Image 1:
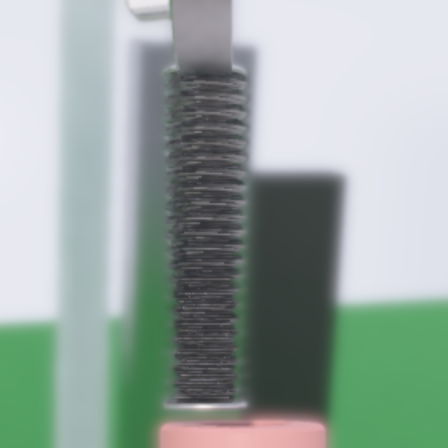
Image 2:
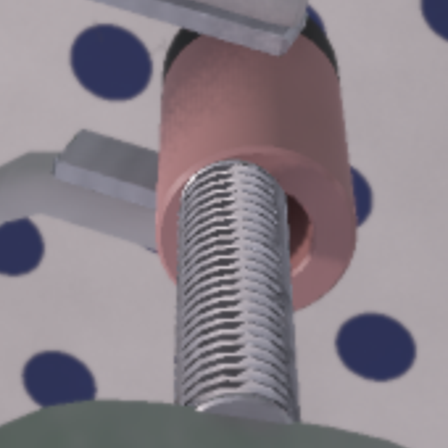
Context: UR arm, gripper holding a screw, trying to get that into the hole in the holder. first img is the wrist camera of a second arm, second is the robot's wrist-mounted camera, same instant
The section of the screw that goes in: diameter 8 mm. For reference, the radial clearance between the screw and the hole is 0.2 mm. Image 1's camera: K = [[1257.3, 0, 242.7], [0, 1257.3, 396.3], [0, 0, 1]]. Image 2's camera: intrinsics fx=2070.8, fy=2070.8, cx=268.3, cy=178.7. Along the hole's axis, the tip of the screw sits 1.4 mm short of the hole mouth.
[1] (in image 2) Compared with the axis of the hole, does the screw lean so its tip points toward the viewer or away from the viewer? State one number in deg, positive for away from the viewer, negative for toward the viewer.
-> 0
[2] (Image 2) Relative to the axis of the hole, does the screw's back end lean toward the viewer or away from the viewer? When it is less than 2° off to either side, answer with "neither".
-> neither
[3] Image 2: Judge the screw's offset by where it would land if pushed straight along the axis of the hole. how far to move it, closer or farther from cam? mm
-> farther, 3.8 mm
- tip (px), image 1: (205, 408)
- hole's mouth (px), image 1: (243, 423)
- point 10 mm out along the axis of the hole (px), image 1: (243, 312)
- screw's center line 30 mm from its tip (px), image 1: (205, 66)
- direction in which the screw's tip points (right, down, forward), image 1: [0.00, 1.00, 0.04]
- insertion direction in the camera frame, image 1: [0.00, 1.00, 0.04]
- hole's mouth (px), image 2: (256, 237)
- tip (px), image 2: (232, 204)
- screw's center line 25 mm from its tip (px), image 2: (236, 404)
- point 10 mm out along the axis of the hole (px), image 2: (259, 310)
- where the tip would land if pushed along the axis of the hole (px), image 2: (232, 194)
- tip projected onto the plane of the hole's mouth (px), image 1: (205, 425)
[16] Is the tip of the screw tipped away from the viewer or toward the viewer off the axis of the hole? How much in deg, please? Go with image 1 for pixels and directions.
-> 0°
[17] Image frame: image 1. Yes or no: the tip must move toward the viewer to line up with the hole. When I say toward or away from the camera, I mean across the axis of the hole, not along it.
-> no
